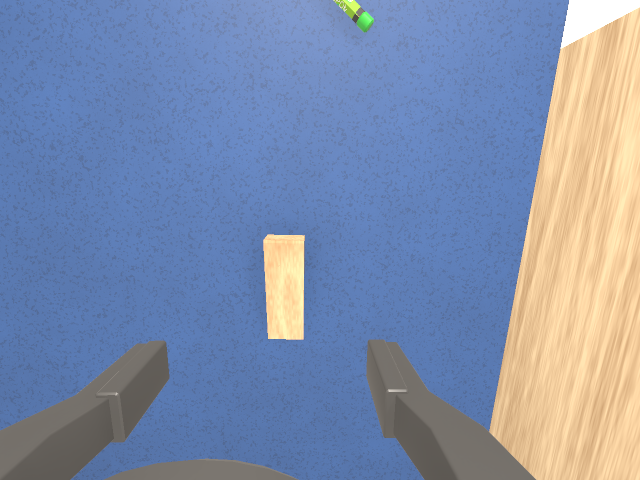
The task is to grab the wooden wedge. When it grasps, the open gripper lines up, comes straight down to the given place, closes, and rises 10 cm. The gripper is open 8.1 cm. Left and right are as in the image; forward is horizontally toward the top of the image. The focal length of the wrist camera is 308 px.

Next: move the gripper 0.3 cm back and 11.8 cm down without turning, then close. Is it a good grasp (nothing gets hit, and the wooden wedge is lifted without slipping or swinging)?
Yes

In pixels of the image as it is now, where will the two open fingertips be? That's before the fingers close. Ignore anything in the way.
[236, 276] and [339, 276]

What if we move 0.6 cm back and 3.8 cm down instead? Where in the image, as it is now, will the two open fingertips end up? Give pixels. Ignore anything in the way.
[200, 329] and [353, 329]

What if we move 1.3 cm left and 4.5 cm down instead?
[180, 313] and [328, 313]

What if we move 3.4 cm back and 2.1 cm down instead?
[194, 397] and [357, 395]

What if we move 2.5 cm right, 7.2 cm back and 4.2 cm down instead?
[256, 430] and [393, 428]

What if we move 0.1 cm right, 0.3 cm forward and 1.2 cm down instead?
[182, 338] and [364, 337]

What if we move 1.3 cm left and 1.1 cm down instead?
[150, 345] and [333, 344]

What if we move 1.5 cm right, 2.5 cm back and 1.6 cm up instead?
[196, 444] and [413, 441]
